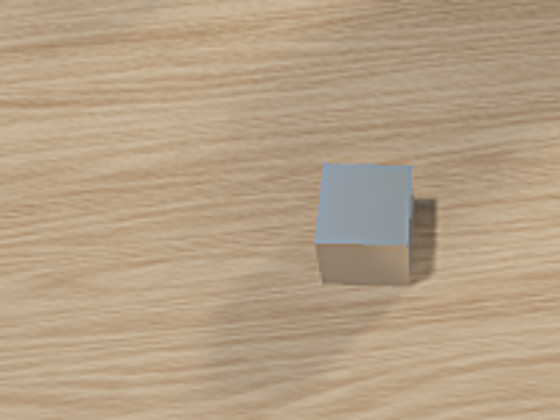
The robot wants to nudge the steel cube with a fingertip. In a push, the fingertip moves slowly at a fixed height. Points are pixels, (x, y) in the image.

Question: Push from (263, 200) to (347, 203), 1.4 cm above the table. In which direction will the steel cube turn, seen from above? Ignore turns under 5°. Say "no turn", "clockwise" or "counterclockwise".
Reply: clockwise
